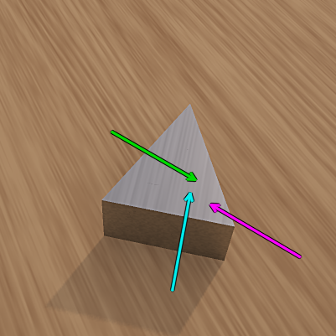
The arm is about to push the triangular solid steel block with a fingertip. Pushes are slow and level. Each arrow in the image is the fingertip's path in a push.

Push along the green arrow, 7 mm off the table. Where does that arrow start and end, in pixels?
From (112, 131) to (195, 179)

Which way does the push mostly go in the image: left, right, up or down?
right

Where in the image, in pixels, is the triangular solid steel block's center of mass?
(173, 191)

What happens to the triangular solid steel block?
It slides, and turns clockwise by about 55° (seen from above).
